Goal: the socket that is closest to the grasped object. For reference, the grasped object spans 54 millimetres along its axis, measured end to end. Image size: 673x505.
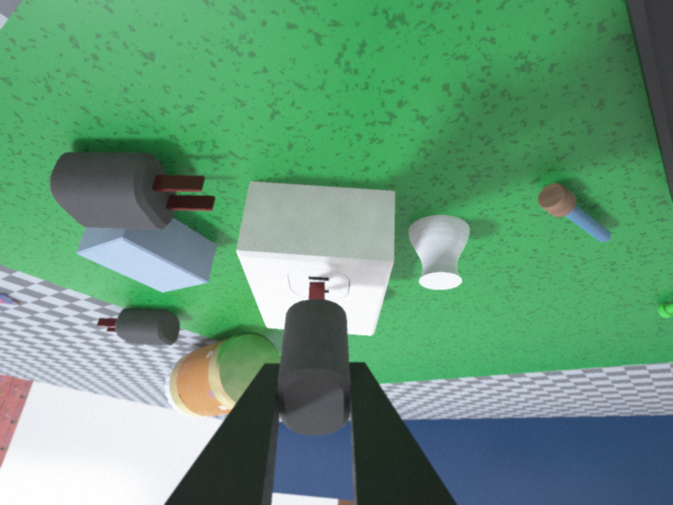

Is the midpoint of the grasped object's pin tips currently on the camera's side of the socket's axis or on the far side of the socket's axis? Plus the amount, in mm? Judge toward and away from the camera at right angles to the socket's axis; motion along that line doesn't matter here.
Camera's side, 1 mm
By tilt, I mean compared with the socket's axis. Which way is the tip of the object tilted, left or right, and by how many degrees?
Left, 2.6 degrees
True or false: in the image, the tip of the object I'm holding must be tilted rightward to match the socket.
True
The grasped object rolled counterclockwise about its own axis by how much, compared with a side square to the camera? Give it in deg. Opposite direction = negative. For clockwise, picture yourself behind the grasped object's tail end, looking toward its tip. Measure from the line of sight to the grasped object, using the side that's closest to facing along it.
2.9
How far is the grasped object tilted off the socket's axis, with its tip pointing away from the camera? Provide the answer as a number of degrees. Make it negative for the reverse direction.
28.0
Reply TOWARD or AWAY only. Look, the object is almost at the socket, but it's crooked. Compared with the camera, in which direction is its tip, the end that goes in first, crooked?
AWAY
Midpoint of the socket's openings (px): (319, 285)
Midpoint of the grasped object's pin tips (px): (317, 294)
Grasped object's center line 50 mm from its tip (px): (314, 398)
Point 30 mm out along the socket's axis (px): (312, 357)
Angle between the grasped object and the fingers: 0.0 deg
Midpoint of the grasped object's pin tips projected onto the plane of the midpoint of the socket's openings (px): (318, 284)
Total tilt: 28.1 deg
